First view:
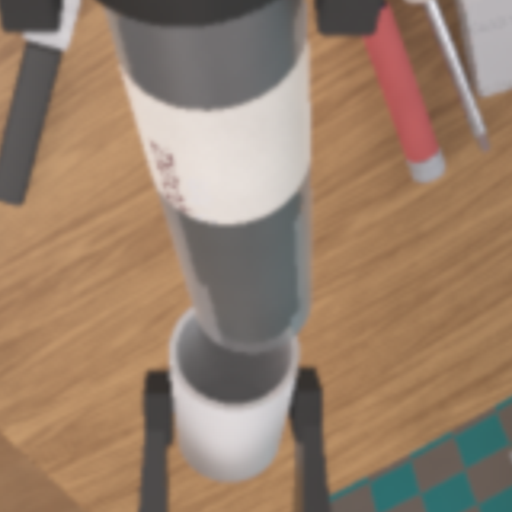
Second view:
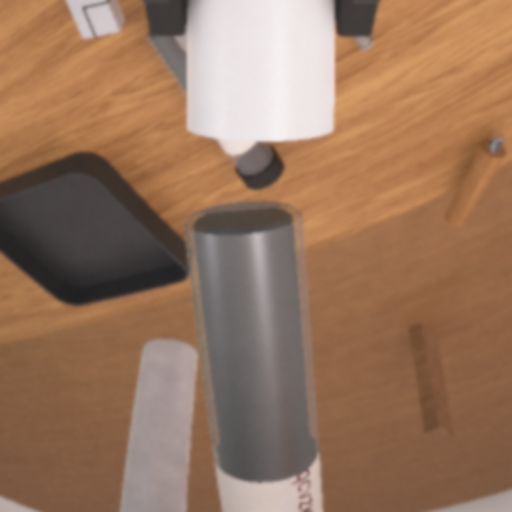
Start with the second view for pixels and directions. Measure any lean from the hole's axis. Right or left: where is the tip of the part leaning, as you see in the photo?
left
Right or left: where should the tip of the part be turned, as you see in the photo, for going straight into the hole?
right
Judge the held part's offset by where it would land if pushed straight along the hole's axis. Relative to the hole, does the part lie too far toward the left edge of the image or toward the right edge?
It lies too far toward the left edge.
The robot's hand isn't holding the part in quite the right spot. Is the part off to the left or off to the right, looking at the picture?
It's off to the left.
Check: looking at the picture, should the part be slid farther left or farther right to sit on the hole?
Farther right
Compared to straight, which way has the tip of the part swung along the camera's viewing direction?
Away from the camera
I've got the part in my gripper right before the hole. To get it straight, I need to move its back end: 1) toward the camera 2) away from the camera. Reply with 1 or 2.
2
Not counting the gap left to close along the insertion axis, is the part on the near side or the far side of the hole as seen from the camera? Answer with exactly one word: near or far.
far
